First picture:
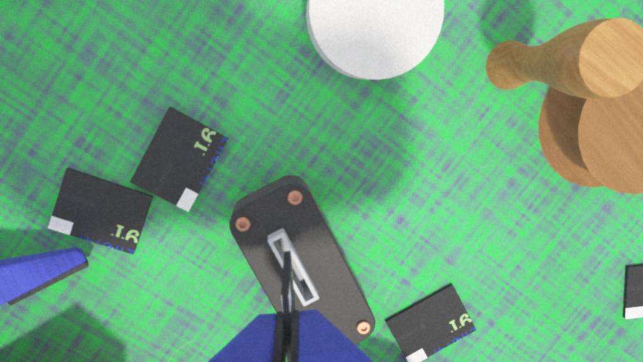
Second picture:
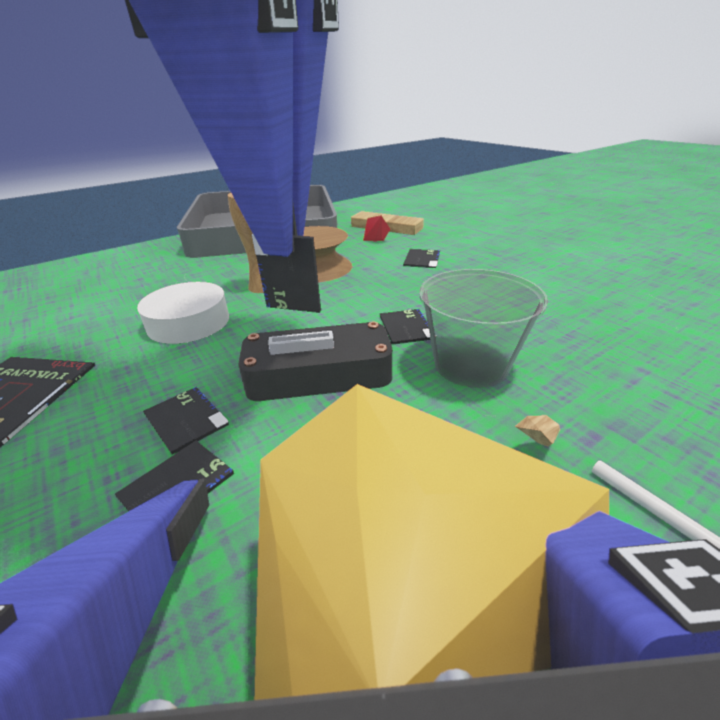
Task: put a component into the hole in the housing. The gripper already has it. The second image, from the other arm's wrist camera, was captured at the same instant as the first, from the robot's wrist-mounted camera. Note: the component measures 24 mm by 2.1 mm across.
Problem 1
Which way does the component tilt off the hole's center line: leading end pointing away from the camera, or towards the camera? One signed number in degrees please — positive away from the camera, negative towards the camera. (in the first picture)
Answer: -1
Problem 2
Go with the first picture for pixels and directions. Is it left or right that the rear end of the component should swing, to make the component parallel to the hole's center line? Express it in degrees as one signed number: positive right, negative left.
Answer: 3
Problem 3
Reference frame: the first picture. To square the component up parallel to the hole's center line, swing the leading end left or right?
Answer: left
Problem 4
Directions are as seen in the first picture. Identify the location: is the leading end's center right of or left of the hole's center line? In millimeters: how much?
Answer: left, 2 mm
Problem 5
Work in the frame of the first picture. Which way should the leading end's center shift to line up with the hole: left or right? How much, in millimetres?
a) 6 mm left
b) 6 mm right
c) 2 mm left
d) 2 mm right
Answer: d
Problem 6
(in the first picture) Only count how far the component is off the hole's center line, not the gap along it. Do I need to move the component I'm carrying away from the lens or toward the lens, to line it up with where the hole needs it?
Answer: I need to move it away from the lens.
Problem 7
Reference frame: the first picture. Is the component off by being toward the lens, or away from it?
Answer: Toward the lens, 1 mm.
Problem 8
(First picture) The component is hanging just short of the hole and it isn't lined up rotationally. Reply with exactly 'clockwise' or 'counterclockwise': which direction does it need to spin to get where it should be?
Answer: counterclockwise
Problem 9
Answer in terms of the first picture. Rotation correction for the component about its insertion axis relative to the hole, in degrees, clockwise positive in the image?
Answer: -22
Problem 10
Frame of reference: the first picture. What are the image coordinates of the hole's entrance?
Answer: (293, 270)
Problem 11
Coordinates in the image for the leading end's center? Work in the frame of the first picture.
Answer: (290, 285)
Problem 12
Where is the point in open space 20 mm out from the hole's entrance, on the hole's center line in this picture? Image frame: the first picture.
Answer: (296, 293)
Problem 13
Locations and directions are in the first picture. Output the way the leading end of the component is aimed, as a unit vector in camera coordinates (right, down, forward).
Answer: [-0.05, -0.21, 0.98]
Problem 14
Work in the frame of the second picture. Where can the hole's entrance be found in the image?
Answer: (300, 337)
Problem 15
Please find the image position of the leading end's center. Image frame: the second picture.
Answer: (293, 309)
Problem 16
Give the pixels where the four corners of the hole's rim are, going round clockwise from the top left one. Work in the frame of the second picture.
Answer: (271, 337), (329, 332), (329, 336), (271, 342)
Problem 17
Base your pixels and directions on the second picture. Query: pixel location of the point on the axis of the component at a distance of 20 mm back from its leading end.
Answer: (286, 265)
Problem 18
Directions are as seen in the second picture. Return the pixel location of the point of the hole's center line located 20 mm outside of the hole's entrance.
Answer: (295, 296)
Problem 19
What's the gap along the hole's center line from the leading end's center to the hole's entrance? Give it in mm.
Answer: 15 mm
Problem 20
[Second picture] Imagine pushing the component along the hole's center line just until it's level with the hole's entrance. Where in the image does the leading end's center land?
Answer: (297, 338)
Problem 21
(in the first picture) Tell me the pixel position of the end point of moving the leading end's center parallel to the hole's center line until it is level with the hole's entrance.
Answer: (288, 269)
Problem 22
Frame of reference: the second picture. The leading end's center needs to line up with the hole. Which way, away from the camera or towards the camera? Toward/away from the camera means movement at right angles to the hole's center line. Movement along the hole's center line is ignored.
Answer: away
